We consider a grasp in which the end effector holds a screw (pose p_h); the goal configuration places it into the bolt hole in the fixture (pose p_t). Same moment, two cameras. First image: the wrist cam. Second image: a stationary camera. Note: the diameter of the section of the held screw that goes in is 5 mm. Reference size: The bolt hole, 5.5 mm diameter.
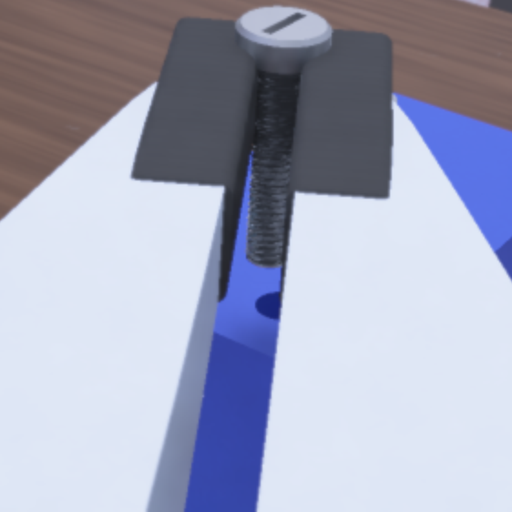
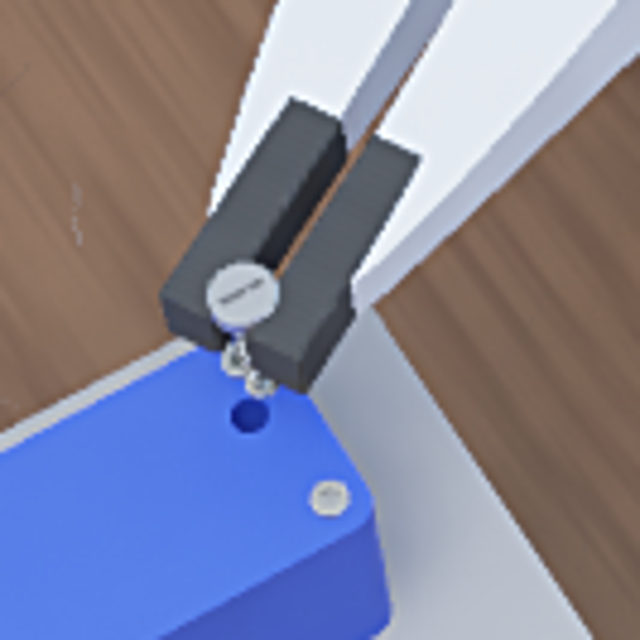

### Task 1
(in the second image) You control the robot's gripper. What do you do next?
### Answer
Move the screw 2.7 mm left and 0.6 mm towards the camera. Then push it straight in.
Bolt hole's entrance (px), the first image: x=280, y=305
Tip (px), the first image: x=268, y=257
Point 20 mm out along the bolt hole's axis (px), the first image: x=292, y=141
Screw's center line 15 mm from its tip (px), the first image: x=277, y=129
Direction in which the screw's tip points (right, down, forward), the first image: [-0.09, 0.91, 0.40]
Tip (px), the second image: x=262, y=383
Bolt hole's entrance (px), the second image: x=250, y=415
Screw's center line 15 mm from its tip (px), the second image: x=251, y=332
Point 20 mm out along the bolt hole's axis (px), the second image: x=234, y=348
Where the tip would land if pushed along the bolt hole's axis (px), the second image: x=268, y=407
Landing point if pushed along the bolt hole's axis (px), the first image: x=264, y=316
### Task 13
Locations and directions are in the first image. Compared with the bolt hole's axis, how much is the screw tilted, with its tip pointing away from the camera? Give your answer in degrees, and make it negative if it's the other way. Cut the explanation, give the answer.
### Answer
0
